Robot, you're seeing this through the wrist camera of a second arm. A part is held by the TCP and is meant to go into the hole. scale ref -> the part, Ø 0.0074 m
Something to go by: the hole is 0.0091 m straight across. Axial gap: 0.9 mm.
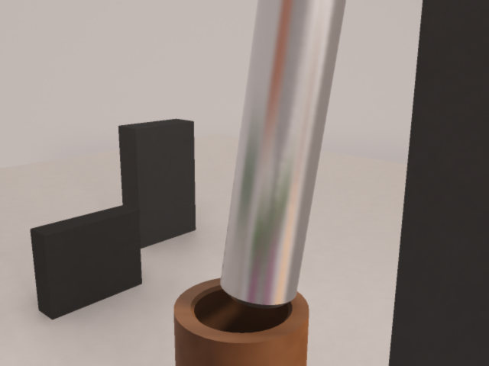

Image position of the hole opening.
x=241, y=305
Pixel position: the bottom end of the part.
x=257, y=293
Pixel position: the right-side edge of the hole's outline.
x=288, y=306
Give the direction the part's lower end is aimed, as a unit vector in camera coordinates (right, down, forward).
[-0.13, 0.97, 0.22]
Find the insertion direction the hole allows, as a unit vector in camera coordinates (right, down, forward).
[-0.01, 0.97, 0.25]
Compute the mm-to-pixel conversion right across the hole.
10.4
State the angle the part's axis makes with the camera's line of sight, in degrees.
65 degrees
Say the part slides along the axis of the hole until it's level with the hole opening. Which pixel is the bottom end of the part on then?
x=257, y=302
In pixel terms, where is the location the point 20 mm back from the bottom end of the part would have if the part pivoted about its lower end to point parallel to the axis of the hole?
x=260, y=83
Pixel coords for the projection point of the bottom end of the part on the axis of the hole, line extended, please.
x=241, y=297
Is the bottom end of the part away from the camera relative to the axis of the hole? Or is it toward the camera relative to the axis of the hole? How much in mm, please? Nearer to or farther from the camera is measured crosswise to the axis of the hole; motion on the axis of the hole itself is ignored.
away, 0.7 mm
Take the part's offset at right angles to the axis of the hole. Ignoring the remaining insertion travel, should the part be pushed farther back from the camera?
No.
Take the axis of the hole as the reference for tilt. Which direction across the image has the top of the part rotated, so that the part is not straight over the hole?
Right
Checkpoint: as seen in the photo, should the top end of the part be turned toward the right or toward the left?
left
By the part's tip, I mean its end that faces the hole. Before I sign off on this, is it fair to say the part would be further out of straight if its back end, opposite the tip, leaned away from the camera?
Yes
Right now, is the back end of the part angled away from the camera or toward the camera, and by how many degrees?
Away from the camera, 2 degrees
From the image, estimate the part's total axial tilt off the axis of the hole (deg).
7 degrees
